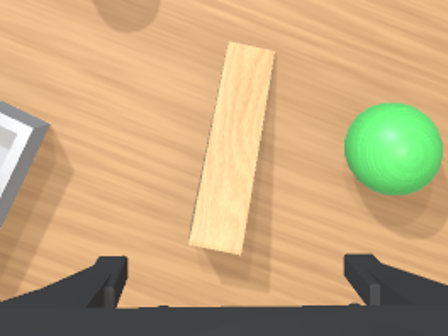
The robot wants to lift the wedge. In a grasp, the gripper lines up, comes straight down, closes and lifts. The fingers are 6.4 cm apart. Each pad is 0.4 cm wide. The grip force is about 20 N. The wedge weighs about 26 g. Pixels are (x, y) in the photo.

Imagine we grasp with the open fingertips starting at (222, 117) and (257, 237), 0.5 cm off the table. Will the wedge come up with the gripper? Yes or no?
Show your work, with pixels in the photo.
Way in: a finger hits the wedge at (217, 118).
Answer: No
